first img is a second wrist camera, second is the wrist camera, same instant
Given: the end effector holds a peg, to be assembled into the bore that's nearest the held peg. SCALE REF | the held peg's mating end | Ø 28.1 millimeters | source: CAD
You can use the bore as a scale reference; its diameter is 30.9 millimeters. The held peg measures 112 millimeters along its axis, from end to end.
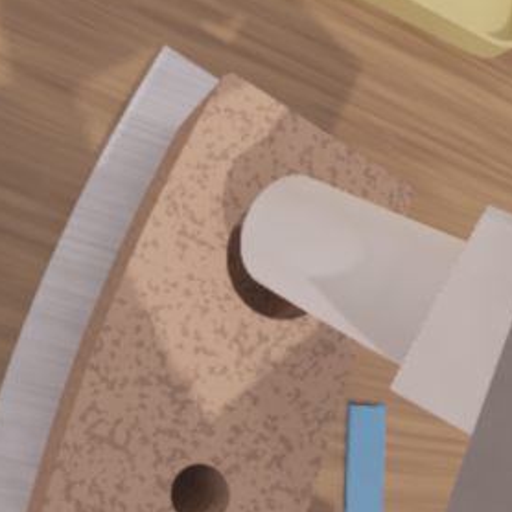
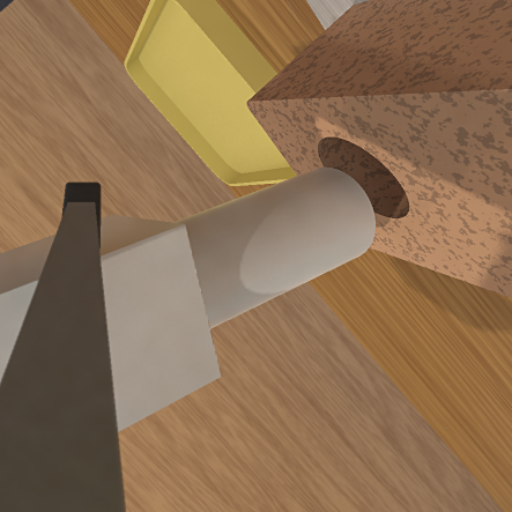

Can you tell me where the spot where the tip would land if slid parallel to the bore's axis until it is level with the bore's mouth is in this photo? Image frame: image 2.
(360, 190)

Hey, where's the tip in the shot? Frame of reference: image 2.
(337, 211)

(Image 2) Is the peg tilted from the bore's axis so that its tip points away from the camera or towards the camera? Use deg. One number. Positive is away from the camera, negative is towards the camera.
27

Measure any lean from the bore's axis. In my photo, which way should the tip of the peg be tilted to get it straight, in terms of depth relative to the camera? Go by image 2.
Toward the camera

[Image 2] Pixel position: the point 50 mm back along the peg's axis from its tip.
(200, 270)

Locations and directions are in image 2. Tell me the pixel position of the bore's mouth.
(360, 178)

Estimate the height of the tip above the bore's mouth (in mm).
9 mm

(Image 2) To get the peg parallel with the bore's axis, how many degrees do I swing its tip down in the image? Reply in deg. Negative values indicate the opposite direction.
-15

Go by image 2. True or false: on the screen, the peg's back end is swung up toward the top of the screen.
True

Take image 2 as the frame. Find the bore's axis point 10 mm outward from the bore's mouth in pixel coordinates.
(335, 201)

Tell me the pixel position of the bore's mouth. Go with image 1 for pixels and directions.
(282, 259)

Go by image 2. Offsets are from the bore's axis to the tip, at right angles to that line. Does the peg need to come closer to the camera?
Yes.

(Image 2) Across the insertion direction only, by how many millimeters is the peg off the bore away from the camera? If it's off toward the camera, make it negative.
+7 mm

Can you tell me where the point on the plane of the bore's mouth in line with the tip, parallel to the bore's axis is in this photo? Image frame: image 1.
(270, 234)

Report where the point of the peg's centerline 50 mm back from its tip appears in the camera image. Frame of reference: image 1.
(434, 304)

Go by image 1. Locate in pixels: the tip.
(283, 229)

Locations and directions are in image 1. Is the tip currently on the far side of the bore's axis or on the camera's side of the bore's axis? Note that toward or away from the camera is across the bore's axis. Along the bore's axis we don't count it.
Camera's side

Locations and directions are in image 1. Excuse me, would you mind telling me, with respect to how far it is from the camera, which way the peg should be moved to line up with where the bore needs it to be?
Farther from the camera
